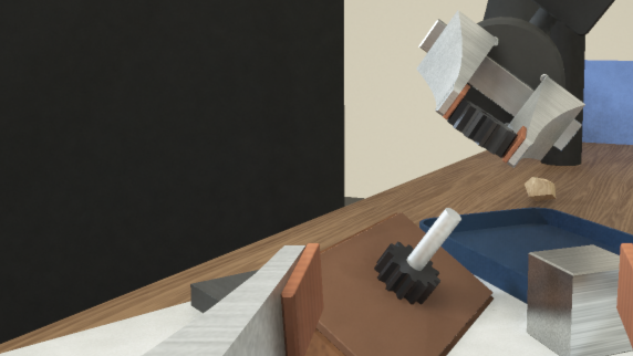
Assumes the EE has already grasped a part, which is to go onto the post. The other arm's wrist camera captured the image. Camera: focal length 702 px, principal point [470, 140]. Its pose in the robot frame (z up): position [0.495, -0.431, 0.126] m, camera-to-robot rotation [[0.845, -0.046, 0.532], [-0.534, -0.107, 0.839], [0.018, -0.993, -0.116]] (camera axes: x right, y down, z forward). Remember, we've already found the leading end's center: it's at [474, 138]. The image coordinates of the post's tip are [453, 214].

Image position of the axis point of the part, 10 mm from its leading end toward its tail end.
[488, 119]

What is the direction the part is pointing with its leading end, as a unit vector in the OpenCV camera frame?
[-0.55, 0.83, 0.10]

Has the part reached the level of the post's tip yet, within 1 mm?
no

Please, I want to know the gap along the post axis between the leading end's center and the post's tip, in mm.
34.8 mm

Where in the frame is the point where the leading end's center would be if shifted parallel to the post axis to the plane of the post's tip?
[427, 200]

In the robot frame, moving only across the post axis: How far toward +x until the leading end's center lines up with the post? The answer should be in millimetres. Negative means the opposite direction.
11.7

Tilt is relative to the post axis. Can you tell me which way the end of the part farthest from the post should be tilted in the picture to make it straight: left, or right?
Right

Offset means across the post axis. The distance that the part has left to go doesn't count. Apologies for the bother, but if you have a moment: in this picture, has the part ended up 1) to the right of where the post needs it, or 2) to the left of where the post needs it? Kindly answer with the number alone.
2

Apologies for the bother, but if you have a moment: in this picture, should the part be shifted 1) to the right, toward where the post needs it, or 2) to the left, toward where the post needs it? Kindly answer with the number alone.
1

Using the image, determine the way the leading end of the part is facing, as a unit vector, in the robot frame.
[-0.45, 0.29, -0.84]

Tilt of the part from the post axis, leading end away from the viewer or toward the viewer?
toward

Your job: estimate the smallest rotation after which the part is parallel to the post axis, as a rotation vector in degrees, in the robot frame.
[8, -2, -5]

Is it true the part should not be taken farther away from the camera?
No

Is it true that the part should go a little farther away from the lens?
Yes
